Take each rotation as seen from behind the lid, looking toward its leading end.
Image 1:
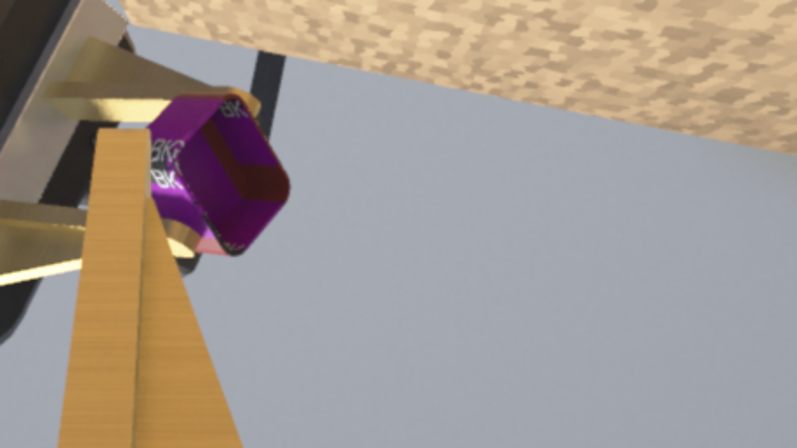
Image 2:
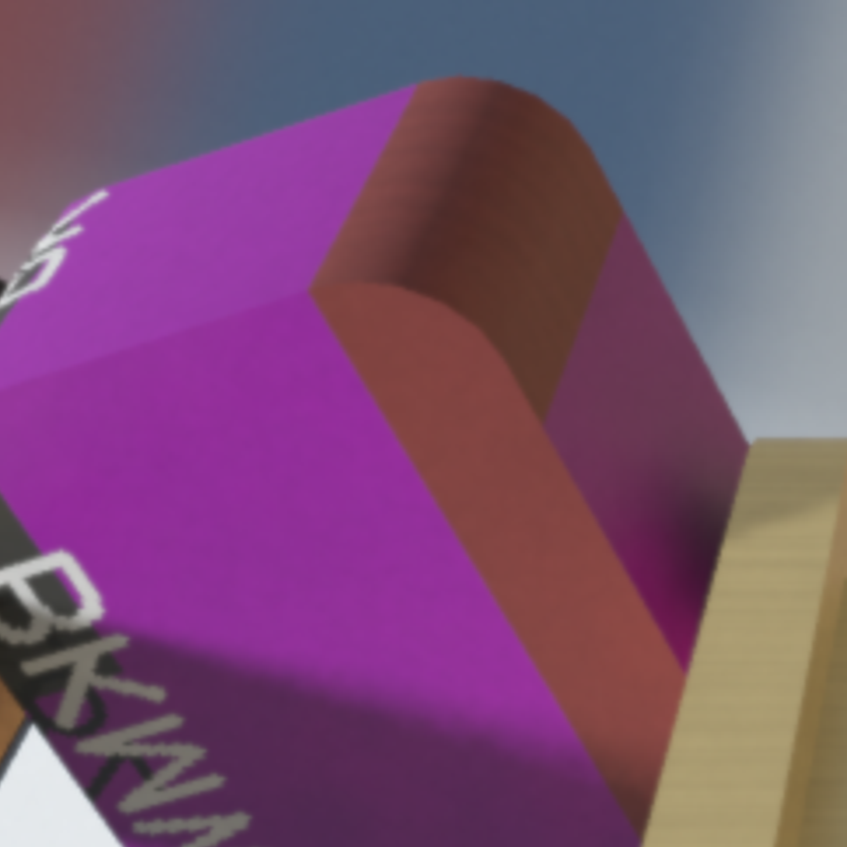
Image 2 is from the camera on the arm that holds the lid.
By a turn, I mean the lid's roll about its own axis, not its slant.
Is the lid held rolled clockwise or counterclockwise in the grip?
counterclockwise
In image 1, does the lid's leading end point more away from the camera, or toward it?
toward
